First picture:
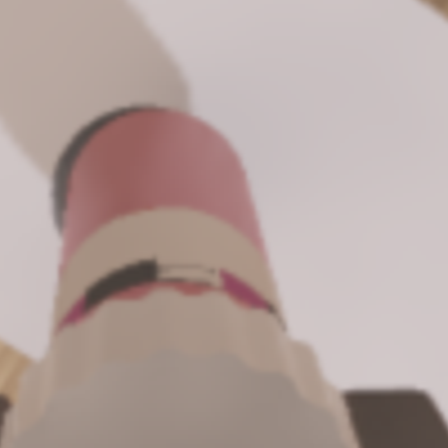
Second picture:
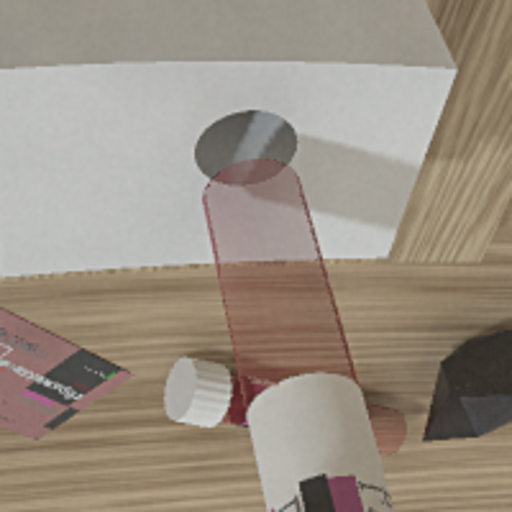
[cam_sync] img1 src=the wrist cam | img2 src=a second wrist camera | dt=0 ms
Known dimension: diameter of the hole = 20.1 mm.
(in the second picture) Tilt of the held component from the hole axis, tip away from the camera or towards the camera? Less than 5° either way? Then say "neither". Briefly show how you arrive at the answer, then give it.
Tip at (251, 191)
50 mm back along its center line: (305, 407)
If it were straight, that would be at (302, 409)
The difference has a component of 1.2 px towards the camera
At about 3.21 px/mm, that's 1.2 / 3.21 = 0.4 mm
Its rear end leans asin(0.4 / 50) = 0° that way
Answer: neither
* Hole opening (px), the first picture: (142, 197)
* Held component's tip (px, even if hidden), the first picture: (158, 197)
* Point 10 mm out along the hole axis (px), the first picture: (144, 216)
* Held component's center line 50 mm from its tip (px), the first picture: (167, 320)
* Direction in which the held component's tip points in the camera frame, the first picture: [0.00, -0.31, 0.95]
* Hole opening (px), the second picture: (246, 149)
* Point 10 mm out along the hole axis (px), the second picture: (254, 184)
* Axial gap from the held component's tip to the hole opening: 9.4 mm
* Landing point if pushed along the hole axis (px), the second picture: (243, 158)
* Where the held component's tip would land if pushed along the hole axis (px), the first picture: (156, 180)
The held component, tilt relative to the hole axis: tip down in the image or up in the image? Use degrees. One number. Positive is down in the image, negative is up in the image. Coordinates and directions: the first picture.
0
